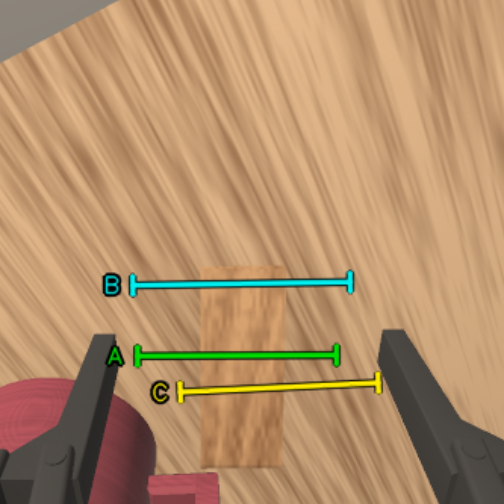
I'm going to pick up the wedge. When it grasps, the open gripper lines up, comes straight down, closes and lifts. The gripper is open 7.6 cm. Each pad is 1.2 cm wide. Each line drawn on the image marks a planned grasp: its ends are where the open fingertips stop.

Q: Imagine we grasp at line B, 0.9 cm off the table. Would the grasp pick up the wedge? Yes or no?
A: No
